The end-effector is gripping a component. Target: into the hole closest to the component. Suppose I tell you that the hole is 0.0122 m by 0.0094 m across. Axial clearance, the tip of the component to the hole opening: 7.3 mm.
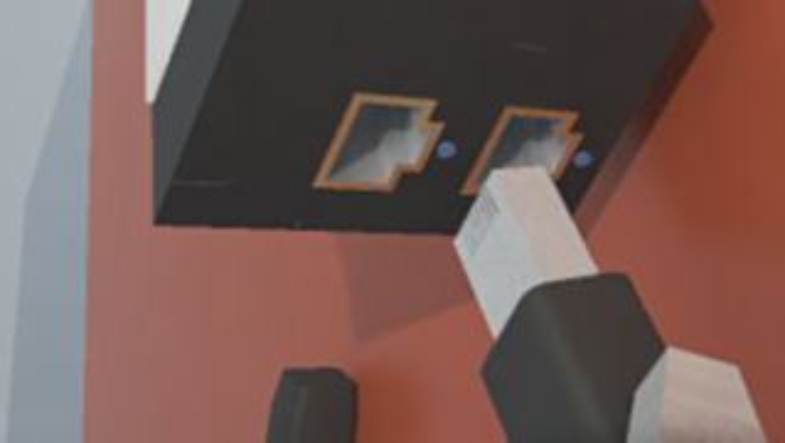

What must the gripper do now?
Tilt the component's tail end 8 degrees left and 5 degrees towards the camera, pivoting on its tip. Shift the component 3.9 mm right and 2.5 mm away from the camera. Then slide it straight in.
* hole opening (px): [519, 153]
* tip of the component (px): [497, 202]
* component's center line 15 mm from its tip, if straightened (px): [532, 322]
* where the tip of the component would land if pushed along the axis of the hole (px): [483, 151]
